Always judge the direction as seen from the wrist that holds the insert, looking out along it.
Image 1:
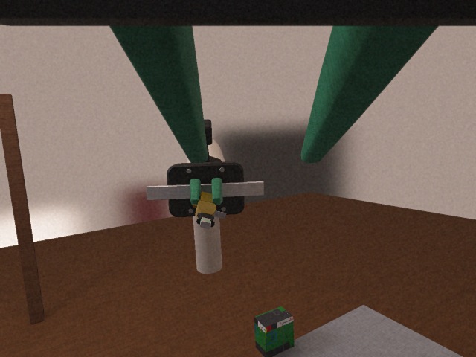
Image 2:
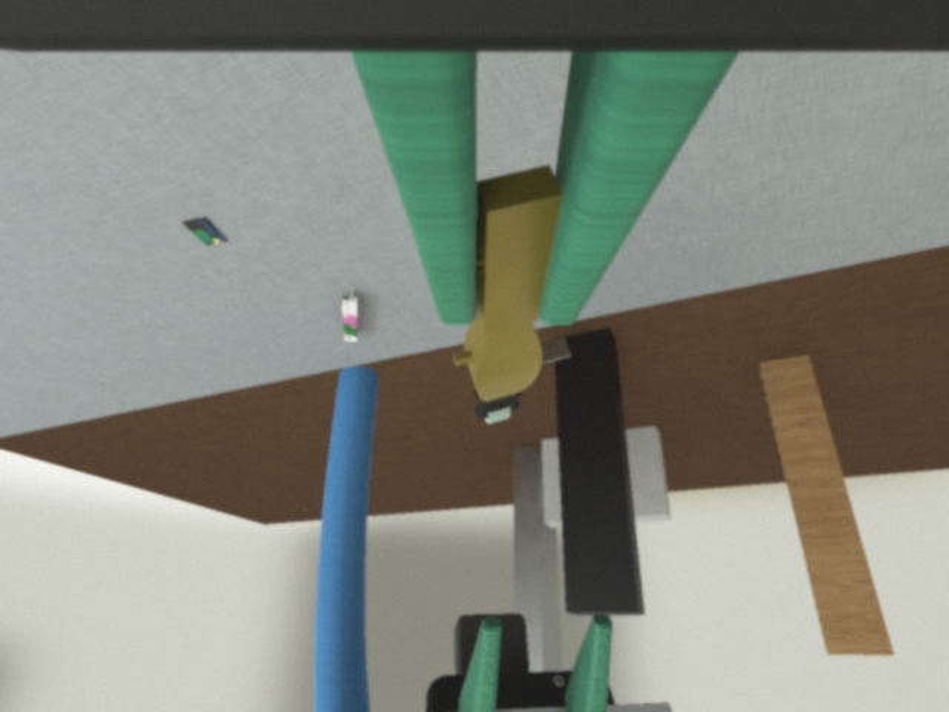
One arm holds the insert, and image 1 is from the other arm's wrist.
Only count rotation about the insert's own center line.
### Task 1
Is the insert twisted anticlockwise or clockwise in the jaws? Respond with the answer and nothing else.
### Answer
Anticlockwise
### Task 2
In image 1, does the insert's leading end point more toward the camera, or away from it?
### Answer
Toward
